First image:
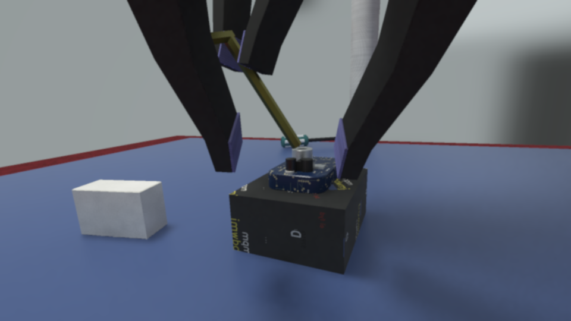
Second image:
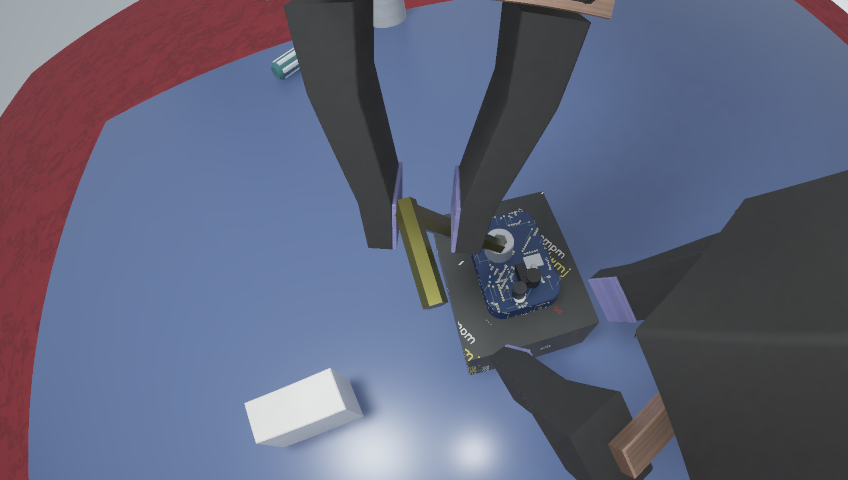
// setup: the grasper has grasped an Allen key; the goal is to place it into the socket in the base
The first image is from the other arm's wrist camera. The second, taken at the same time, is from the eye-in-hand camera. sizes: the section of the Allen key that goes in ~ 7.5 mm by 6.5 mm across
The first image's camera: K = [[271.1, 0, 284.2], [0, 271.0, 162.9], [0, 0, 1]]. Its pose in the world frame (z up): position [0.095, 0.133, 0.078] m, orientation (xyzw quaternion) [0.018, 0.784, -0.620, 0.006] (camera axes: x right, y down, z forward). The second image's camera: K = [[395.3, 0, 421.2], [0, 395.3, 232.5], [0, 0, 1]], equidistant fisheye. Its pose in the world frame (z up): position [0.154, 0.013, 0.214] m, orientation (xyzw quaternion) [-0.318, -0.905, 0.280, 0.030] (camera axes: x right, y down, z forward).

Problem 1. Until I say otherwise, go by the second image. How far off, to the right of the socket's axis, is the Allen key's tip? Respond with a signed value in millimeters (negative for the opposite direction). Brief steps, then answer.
Lower end at (498, 246), socket at (499, 240)
Gap along the axis ≈ 2.3 mm
Pushed straight in, it lands at (498, 248)
Its miss has a component of 0.5 px to the left
Scale that way ≈ 2.0 px/mm
Offset = 0.5 / 2.0 = 0.2 mm
Answer: -0.2
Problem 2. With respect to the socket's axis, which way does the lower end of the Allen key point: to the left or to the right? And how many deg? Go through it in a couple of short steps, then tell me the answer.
Lower end at (498, 246)
50 mm back along its center line: (455, 230)
If it were straight, that would be at (503, 181)
The difference has a component of 43.9 px to the left
At about 2.63 px/mm, that's 43.9 / 2.63 = 16.7 mm
Its top leans asin(16.7 / 50) = 20° that way, so its lower end points to the right
Answer: 20° right
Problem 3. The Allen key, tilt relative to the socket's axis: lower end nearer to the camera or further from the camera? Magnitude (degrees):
24° further
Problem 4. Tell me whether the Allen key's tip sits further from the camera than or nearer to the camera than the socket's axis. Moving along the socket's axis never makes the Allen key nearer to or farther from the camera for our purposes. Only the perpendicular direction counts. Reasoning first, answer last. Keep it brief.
The second image: lower end at (498, 246), socket at (499, 240)
The first image: lower end at (297, 146), socket at (302, 148)
Let g be the gap along the axis, d the offset away from the second image's camera, and s the offset to the right in the second image
s ≈ -0.2 mm
In the second image it looks -2.9 mm out along the axis: 0.51 g + 0.86 d = -2.9
In the first image it looks 1.6 mm out along the axis: 0.98 g + 0.13 d - 0.12 s = 1.6
Solving: g = 2.2 mm, d = -4.7 mm
Answer: Nearer
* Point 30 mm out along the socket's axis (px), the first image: (301, 105)
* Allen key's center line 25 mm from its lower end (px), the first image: (277, 115)
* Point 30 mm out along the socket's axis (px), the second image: (502, 205)
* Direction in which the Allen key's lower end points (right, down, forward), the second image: [0.50, 0.15, 0.85]
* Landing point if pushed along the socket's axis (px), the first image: (297, 149)
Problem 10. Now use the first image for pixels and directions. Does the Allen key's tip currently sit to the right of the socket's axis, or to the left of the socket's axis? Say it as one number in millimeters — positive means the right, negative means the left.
-3.4
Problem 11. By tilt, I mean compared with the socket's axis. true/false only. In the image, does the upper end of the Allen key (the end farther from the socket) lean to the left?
true
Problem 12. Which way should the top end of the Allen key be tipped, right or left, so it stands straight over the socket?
It should be tipped right.
